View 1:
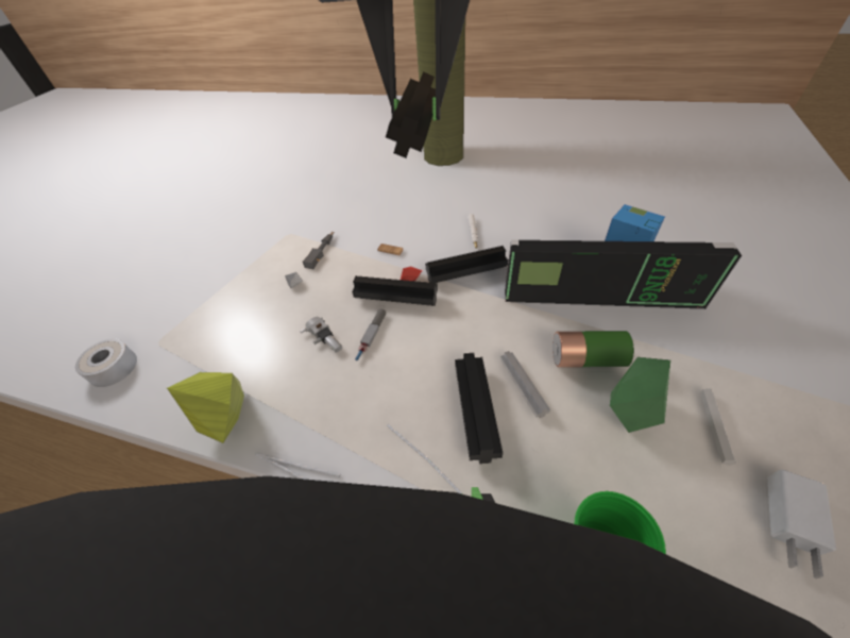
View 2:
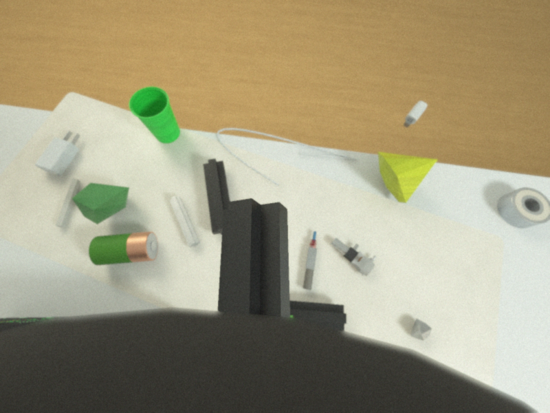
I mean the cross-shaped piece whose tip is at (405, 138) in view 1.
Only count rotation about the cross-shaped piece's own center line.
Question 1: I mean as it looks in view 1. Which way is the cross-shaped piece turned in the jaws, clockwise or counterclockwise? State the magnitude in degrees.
clockwise, 23 degrees
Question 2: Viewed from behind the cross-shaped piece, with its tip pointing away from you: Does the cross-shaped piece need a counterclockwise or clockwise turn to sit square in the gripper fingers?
clockwise
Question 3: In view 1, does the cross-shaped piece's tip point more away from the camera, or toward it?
toward
